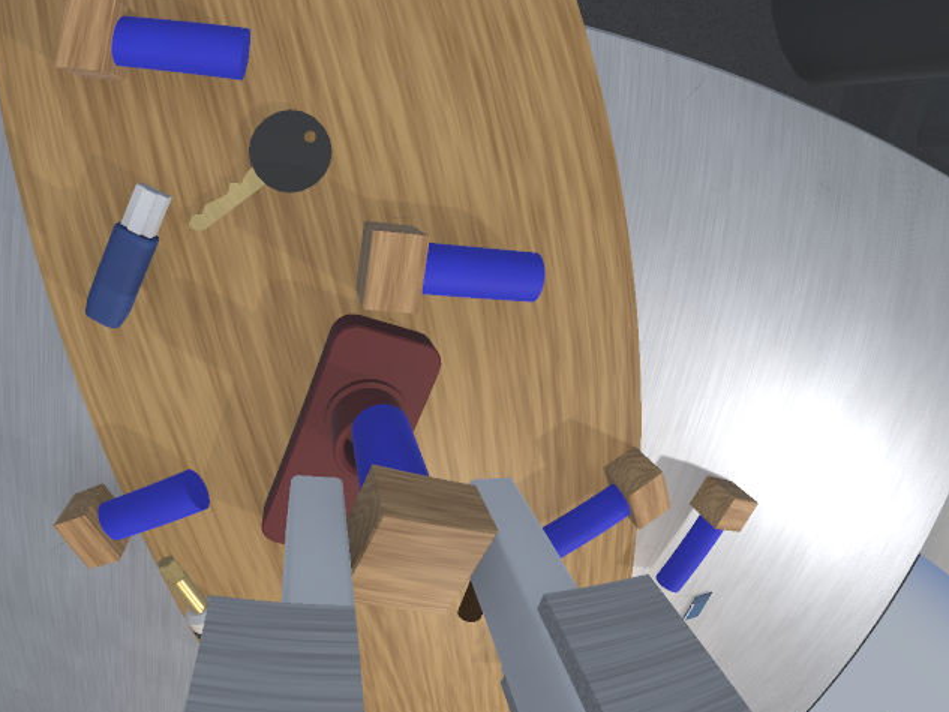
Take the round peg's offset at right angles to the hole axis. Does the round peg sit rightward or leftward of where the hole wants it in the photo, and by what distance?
Rightward, 3 mm

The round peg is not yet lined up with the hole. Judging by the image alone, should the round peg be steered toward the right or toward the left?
Toward the left

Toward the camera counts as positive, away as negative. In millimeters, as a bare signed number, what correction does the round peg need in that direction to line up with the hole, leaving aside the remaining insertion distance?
-10

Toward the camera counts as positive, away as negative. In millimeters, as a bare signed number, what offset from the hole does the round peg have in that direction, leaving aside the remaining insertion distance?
10
